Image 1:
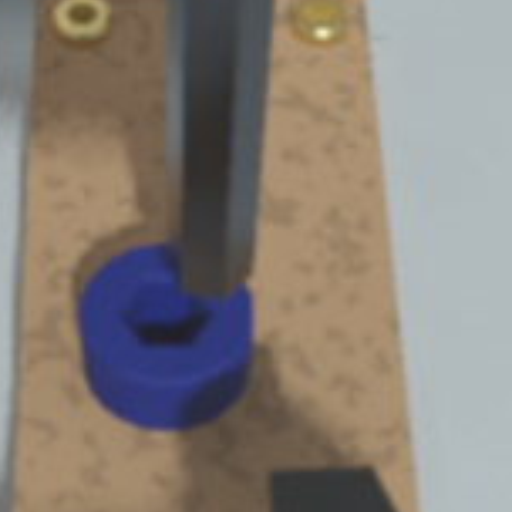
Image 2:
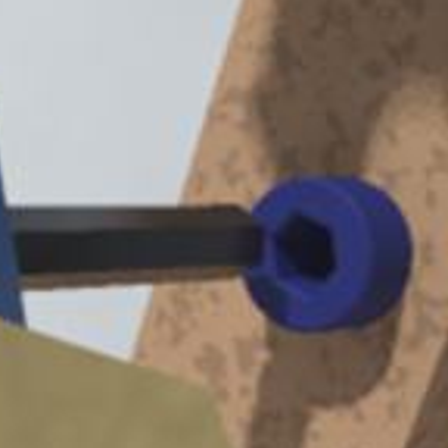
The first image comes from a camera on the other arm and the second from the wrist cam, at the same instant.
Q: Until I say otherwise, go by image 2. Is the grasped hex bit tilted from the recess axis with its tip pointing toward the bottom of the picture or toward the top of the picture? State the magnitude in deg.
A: 0°

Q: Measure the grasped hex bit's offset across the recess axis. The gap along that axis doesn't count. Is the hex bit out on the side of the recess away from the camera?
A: Yes

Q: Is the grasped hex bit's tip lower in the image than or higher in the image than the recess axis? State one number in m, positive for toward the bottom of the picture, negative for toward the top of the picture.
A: -0.0016

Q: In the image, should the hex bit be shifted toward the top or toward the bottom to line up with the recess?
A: Toward the bottom

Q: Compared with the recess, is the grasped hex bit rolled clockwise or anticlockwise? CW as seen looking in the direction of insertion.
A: Clockwise
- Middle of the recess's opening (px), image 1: (166, 309)
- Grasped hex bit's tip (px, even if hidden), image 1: (209, 270)
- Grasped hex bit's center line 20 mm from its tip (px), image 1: (216, 105)
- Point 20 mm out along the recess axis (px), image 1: (166, 157)
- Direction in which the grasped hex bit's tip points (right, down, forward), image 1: [0.00, 0.47, 0.88]
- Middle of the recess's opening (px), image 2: (301, 255)
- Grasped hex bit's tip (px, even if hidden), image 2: (239, 242)
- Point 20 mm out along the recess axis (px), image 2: (182, 260)
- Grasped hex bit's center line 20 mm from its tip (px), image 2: (114, 246)
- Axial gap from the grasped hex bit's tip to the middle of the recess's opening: 0.0058 m
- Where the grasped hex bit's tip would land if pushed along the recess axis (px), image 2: (272, 241)
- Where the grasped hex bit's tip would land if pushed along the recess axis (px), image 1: (208, 310)

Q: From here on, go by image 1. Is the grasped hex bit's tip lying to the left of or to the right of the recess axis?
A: Right

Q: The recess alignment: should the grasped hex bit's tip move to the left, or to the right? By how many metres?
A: 0.0039 m left
